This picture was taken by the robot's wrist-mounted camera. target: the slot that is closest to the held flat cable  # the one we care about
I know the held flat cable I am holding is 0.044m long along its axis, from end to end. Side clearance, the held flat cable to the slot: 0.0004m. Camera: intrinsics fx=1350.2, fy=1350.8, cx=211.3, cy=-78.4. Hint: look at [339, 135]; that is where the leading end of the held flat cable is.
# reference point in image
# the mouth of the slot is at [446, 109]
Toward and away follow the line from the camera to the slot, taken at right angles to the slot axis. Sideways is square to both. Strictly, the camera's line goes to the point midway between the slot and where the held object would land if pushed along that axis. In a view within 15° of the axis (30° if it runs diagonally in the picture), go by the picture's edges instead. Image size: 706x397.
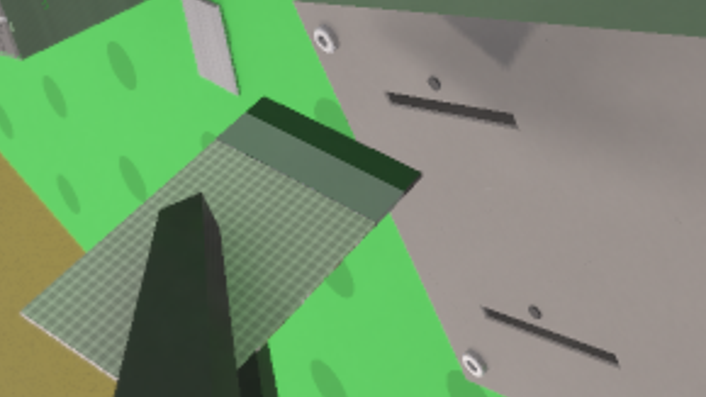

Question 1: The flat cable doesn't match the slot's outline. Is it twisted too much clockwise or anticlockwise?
clockwise
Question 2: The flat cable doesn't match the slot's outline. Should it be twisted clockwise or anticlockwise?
anticlockwise
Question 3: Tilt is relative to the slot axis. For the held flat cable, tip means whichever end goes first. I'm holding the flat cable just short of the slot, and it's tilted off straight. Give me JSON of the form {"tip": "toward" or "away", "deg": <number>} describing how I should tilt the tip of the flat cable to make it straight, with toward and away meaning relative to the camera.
{"tip": "toward", "deg": 11}
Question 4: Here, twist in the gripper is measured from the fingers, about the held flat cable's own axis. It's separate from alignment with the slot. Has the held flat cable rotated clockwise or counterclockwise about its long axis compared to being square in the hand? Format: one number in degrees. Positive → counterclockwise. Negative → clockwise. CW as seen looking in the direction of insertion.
-27
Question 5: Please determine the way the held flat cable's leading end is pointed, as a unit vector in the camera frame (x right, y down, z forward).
[0.64, -0.46, 0.62]
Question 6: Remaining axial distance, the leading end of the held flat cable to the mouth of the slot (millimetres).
14.1 mm
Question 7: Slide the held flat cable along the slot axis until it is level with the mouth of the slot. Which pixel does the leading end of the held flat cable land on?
[417, 76]
